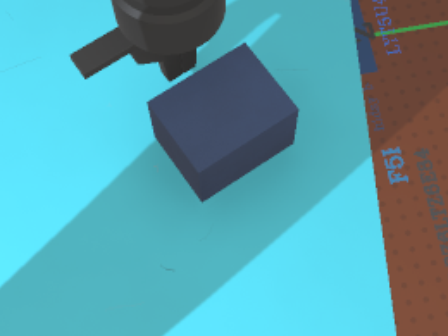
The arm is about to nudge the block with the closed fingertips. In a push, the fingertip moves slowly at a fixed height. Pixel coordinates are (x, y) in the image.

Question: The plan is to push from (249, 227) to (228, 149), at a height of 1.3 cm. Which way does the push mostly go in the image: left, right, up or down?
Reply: up

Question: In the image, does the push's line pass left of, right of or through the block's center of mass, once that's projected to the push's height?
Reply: Through it

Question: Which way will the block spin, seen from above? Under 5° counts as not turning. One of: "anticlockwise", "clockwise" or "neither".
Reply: neither
